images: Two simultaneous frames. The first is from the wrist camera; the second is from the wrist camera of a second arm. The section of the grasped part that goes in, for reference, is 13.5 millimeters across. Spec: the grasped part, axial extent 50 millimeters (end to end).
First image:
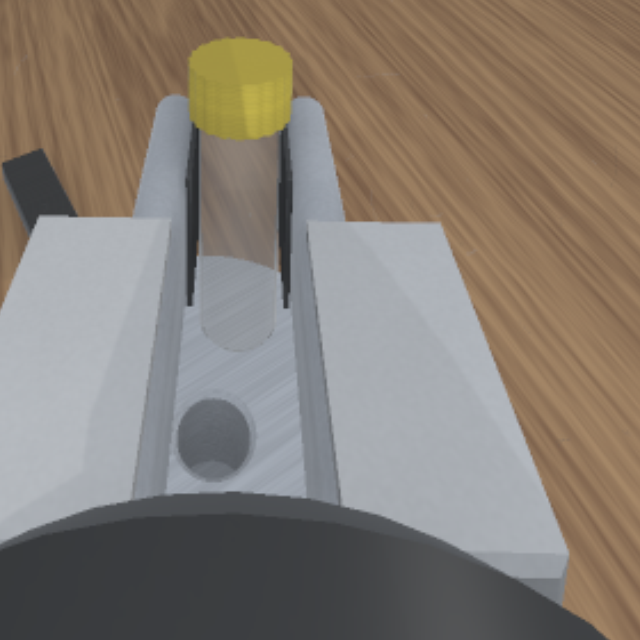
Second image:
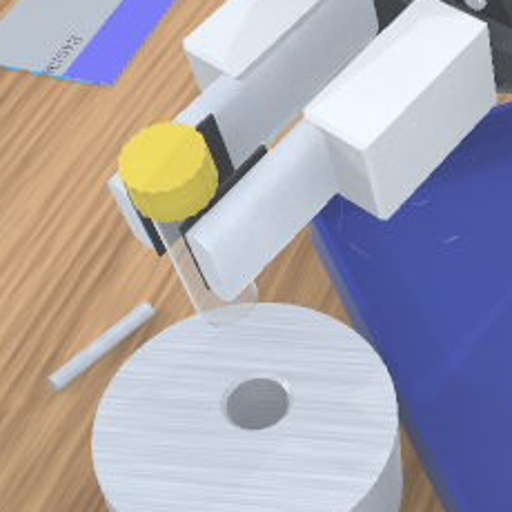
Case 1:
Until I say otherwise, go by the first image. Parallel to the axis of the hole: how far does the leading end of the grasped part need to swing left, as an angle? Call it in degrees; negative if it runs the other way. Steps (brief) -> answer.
Leading end at (237, 322)
50 mm back along its center line: (240, 62)
If it were straight, that would be at (248, 94)
The difference has a component of 9.3 px left
At about 6.44 px/mm, that's 9.3 / 6.44 = 1.4 mm
Its rear end leans asin(1.4 / 50) = 2° that way, so its leading end points right
Answer: 2
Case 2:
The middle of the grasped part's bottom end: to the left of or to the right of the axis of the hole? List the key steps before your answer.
Leading end at (237, 322), hole at (213, 433)
Gap along the axis ≈ 31.9 mm
Pushed straight in, it lands at (232, 434)
Its miss has a component of 18.7 px right
Scale that way ≈ 5.15 px/mm
Offset = 18.7 / 5.15 = 3.6 mm
Answer: Right
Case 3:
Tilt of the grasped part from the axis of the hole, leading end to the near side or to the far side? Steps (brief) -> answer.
Leading end at (237, 322)
50 mm back along its center line: (240, 62)
If it were straight, that would be at (248, 94)
The difference has a component of 36.1 px to the far side
At about 4.1 px/mm, that's 36.1 / 4.1 = 8.8 mm
Its rear end leans asin(8.8 / 50) = 10° that way, so its leading end points to the near side
Answer: Near side
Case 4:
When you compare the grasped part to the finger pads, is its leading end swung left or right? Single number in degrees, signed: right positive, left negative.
0
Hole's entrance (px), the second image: (256, 400)
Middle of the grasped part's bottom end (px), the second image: (227, 301)
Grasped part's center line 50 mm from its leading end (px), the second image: (162, 158)
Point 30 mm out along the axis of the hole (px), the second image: (240, 315)
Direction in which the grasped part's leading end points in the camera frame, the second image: [0.14, 0.61, 0.78]
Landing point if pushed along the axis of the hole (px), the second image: (246, 392)
